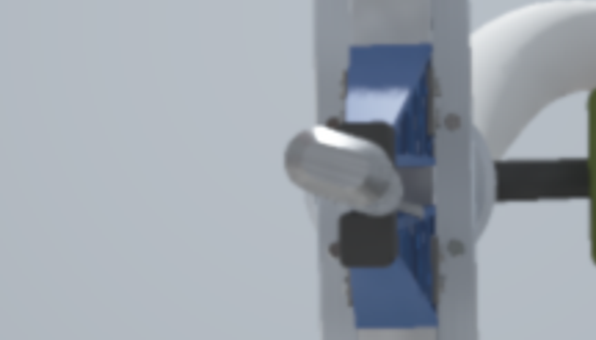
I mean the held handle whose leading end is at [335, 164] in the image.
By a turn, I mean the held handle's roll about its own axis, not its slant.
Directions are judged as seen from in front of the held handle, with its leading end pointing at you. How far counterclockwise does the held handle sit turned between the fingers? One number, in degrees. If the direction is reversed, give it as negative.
-17
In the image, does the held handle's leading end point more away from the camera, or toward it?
Toward
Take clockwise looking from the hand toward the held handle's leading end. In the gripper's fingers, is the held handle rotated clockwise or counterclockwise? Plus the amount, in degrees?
Counterclockwise, 17°
